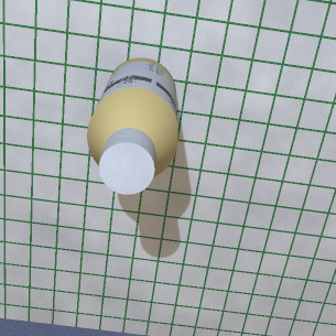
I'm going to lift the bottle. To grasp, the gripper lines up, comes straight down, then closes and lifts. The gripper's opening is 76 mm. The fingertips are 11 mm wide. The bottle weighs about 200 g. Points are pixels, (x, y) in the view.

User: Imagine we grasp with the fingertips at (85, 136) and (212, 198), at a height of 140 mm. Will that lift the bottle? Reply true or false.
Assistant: true
